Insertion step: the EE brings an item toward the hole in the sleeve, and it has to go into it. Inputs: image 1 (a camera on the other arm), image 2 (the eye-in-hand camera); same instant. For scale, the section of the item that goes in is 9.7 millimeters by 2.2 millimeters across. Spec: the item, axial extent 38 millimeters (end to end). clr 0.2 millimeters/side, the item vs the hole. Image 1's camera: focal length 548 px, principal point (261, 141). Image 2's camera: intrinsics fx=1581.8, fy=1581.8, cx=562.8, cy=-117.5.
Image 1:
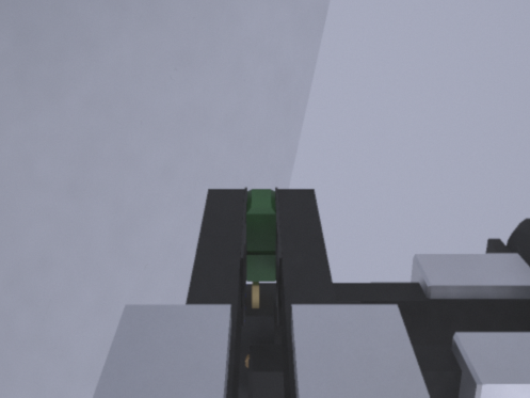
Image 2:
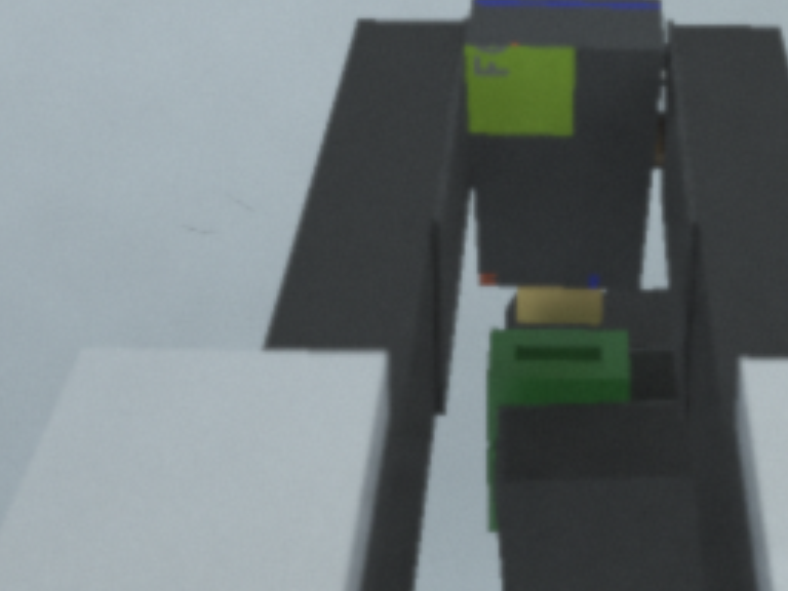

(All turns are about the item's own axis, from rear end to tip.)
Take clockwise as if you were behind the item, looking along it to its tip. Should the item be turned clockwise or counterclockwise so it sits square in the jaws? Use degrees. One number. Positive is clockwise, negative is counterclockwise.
0

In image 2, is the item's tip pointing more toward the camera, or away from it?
Away
